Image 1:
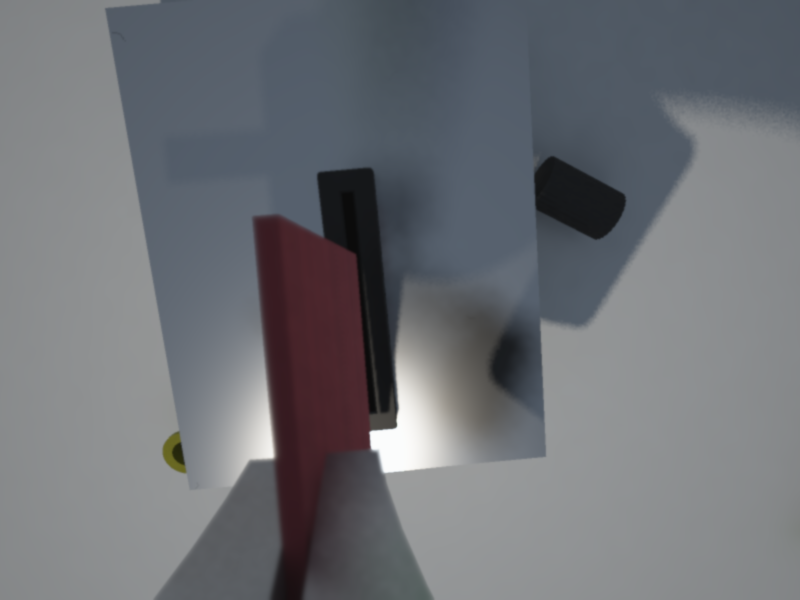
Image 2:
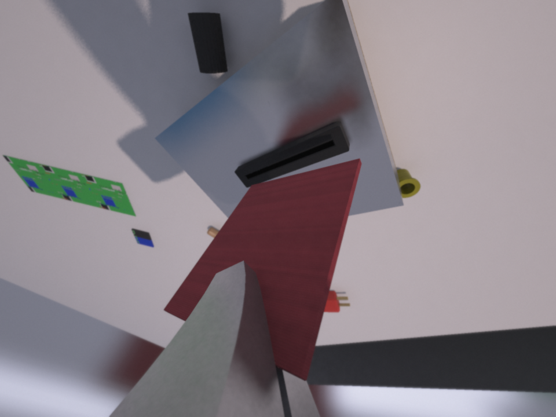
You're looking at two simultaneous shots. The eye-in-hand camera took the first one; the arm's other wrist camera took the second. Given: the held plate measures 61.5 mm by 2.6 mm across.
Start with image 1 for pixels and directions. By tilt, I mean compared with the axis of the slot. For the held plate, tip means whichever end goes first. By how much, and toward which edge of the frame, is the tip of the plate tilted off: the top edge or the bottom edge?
8.2° toward the bottom edge
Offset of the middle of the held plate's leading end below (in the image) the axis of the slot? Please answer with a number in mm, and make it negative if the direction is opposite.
+15
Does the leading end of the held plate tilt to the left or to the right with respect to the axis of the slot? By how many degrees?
2.0 deg right
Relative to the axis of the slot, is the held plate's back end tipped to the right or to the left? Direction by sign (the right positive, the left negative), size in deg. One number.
-2.0
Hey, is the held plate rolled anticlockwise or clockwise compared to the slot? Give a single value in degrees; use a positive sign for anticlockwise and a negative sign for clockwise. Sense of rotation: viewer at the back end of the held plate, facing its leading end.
-0.6
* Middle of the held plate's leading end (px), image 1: (361, 384)
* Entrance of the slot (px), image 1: (358, 306)
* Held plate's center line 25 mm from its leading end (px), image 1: (348, 409)
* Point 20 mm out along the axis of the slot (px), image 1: (353, 322)
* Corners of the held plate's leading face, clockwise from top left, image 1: (345, 255), (356, 255), (377, 510), (366, 510)
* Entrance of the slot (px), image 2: (284, 162)
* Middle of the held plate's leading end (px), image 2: (296, 176)
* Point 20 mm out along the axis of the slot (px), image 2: (274, 182)
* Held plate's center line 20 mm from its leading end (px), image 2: (281, 205)
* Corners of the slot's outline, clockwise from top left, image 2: (245, 176), (332, 140), (334, 145), (247, 179)
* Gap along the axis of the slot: 22 mm
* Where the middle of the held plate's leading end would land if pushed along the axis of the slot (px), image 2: (305, 153)
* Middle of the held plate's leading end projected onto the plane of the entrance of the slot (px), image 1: (365, 357)
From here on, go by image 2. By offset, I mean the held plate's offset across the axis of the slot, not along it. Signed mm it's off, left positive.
-9 mm
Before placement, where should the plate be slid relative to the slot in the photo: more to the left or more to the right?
It should be slid more to the left.
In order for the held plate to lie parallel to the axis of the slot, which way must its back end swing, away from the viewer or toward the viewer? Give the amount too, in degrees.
7.2 deg toward
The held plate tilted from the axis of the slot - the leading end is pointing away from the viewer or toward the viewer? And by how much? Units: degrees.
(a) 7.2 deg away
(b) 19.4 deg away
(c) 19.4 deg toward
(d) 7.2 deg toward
d
